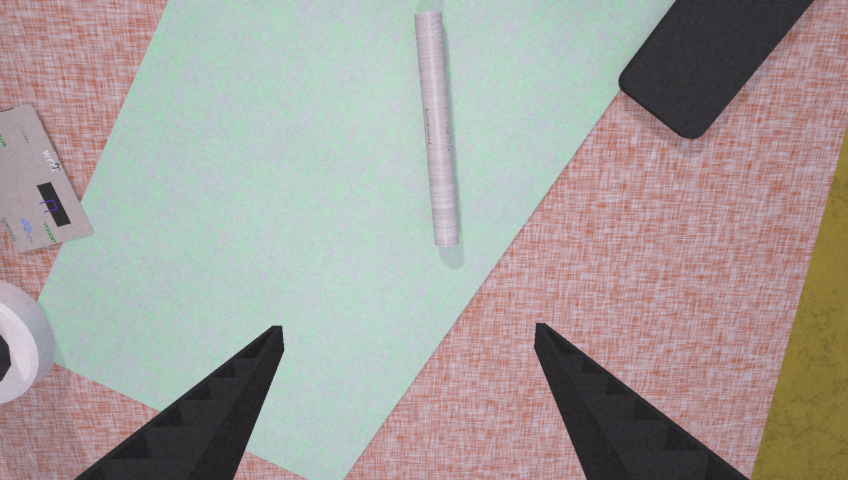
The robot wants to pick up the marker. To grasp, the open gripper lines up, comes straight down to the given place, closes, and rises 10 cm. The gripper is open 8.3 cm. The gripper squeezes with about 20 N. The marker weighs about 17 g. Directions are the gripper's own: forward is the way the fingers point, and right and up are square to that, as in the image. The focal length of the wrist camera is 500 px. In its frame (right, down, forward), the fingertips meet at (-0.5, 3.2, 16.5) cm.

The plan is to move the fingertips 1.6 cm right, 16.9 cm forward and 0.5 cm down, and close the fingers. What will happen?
It's held firmly, and lifts cleanly.

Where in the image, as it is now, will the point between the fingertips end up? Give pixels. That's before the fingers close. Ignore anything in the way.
(433, 216)

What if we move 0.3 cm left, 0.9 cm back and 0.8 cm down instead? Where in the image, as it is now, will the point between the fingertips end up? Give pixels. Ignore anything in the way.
(401, 374)

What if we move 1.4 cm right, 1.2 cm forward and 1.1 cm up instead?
(450, 289)

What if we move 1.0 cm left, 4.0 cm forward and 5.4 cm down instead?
(388, 400)

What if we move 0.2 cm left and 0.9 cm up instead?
(402, 311)

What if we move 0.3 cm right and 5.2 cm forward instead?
(416, 277)

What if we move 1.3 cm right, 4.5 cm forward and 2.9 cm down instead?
(441, 345)

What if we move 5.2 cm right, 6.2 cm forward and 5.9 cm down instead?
(516, 381)
